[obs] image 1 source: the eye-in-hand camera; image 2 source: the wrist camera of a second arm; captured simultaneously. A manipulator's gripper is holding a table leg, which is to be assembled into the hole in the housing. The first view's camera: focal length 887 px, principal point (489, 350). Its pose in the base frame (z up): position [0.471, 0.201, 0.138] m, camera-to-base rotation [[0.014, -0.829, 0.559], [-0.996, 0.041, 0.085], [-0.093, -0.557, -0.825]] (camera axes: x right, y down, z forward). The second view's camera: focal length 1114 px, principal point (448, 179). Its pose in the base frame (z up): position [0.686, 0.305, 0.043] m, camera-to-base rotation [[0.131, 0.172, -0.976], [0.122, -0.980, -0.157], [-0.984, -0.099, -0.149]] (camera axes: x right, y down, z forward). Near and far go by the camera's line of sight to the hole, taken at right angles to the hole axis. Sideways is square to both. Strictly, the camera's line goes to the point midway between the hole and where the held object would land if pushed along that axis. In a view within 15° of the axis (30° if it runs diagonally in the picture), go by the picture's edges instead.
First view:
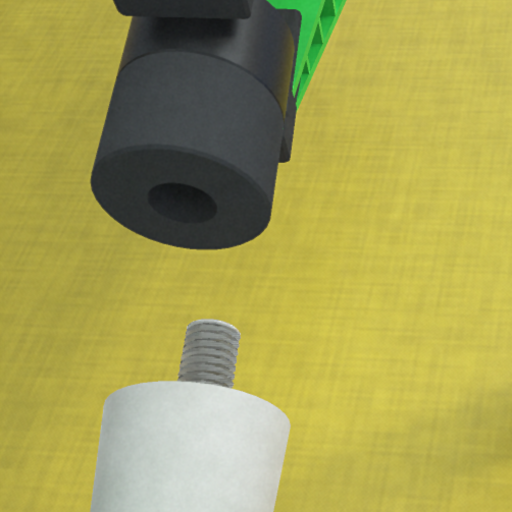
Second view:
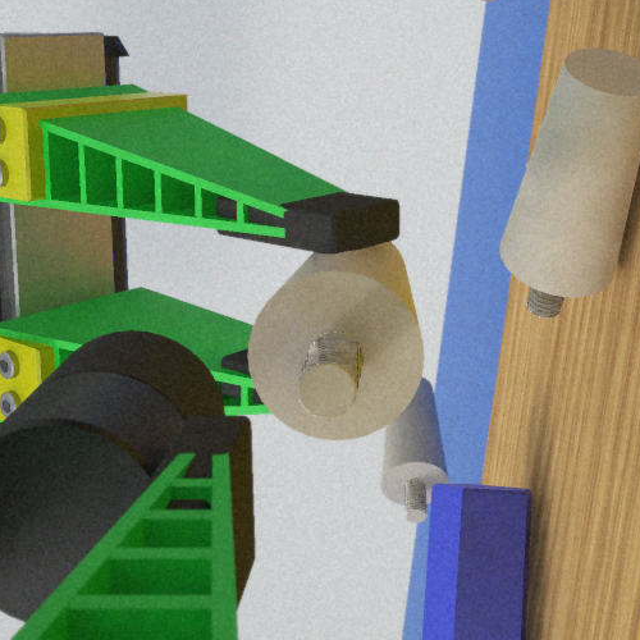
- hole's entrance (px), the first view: (182, 203)
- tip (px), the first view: (214, 330)
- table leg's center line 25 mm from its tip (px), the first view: (187, 492)
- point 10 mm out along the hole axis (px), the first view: (169, 269)
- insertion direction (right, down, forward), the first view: [0.00, -0.89, 0.46]
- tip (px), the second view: (326, 391)
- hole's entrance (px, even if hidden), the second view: (136, 415)
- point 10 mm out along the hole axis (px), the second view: (156, 387)
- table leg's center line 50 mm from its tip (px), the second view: (353, 291)
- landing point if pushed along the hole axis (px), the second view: (322, 408)
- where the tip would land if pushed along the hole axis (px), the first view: (219, 295)
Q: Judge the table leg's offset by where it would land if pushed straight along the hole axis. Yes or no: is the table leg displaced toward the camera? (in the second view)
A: Yes
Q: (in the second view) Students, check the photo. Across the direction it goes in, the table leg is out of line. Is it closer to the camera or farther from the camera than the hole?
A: Closer
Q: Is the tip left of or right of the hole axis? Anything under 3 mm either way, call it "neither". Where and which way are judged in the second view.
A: right
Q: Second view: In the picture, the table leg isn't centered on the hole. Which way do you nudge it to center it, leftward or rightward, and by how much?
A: Leftward, 20.3 mm
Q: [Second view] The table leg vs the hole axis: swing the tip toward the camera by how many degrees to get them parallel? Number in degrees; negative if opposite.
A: 0
